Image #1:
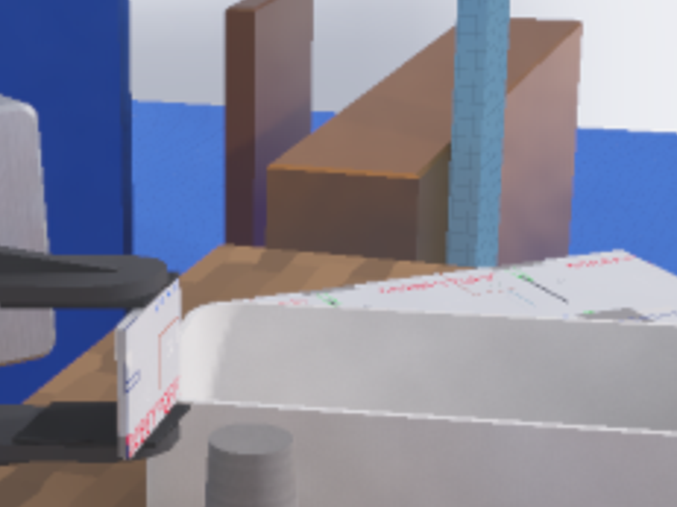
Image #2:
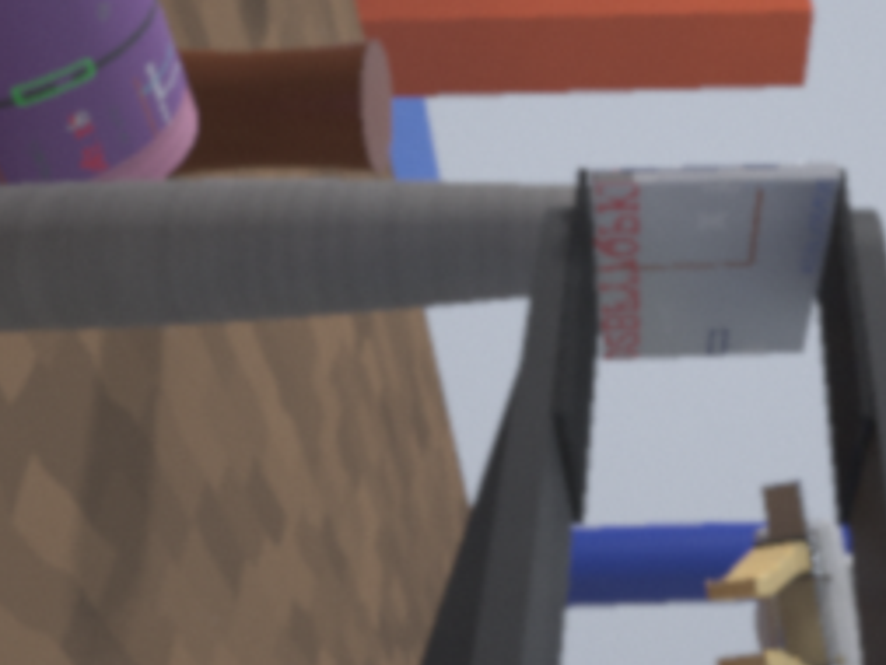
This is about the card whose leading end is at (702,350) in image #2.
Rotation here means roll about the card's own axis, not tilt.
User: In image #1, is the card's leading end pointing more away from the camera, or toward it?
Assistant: toward
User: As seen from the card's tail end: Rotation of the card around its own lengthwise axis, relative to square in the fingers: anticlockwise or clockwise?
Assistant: anticlockwise
